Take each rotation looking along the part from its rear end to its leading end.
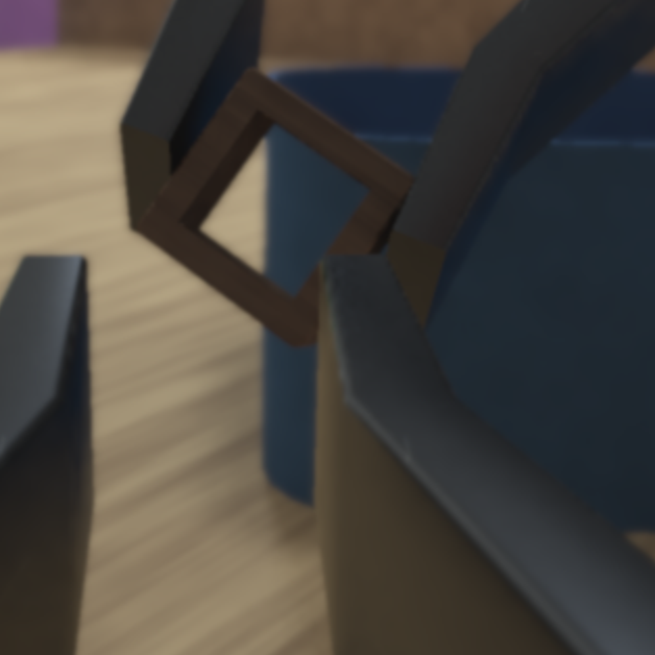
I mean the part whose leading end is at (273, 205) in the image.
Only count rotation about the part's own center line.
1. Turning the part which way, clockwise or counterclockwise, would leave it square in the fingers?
Clockwise
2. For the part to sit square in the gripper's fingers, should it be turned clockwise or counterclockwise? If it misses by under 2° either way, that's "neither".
Clockwise
